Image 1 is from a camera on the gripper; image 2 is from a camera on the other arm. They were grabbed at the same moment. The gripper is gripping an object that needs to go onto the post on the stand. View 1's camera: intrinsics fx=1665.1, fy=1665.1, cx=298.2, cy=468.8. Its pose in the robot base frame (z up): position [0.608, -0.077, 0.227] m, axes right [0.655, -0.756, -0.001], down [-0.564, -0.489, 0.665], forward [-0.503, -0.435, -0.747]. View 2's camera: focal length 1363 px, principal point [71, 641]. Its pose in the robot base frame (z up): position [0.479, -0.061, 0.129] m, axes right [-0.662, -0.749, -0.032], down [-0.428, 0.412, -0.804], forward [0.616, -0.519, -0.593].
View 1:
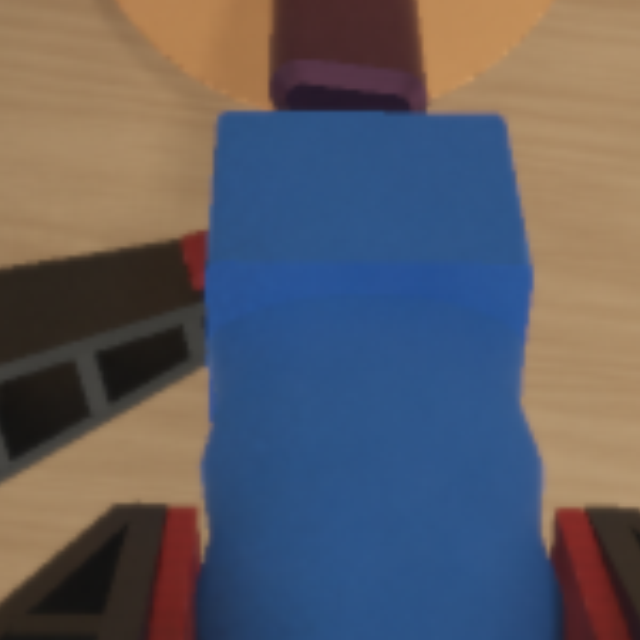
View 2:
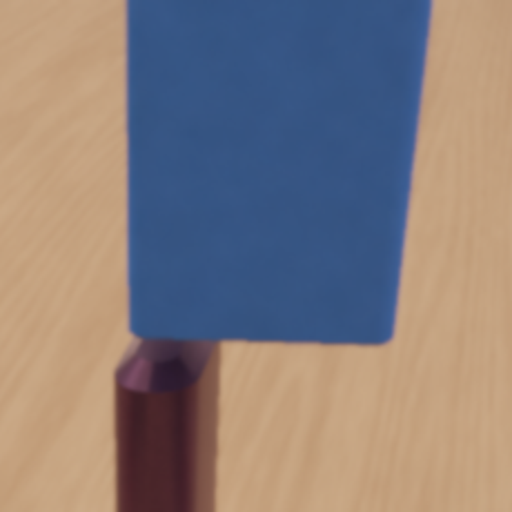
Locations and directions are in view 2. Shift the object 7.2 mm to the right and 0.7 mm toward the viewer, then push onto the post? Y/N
No. That move goes the wrong way. Roll the object 7° clockwise, as seen from its rear end. Shift the object 7.2 mm to the left and 0.7 mm toward the viewer. Then guide it straight on.
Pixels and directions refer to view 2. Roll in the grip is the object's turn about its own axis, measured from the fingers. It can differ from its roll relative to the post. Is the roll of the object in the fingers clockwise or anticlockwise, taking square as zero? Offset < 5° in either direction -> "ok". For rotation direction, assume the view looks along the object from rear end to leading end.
ok
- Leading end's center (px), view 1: [358, 194]
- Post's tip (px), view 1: [348, 105]
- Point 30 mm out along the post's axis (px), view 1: [356, 288]
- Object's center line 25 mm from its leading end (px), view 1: [366, 353]
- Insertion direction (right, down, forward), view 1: [0.00, -0.67, 0.75]
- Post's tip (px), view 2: [169, 329]
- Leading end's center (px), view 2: [264, 270]
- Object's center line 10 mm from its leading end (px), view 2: [271, 136]
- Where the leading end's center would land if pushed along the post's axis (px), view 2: [261, 326]
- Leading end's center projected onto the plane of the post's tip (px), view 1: [357, 169]
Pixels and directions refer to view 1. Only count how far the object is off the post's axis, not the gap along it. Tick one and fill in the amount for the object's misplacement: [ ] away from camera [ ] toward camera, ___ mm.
Away from camera, 7.2 mm
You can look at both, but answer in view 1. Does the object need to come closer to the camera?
Yes.
